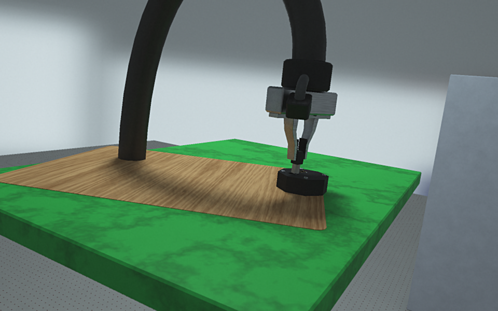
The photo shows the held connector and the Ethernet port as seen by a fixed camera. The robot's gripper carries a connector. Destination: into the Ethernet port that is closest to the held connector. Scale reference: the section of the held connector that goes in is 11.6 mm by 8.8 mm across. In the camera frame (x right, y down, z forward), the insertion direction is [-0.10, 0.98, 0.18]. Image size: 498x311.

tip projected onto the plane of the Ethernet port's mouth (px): (294, 173)
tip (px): (294, 172)
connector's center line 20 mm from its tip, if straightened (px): (296, 160)
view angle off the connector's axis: 77°
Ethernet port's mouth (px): (291, 173)

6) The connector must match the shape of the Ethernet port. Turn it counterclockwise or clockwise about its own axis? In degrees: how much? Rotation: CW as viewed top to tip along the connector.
Can't tell exactly from this view: somewhere between 41° clockwise and 21° counterclockwise. A closer look or another angle would help.

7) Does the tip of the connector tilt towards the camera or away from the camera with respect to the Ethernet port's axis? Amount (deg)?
Unclear from this view: probably between 11° towards and 21° away. A closer look or another angle would help.
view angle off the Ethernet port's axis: 78°
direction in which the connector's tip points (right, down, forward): [-0.15, 0.97, 0.20]
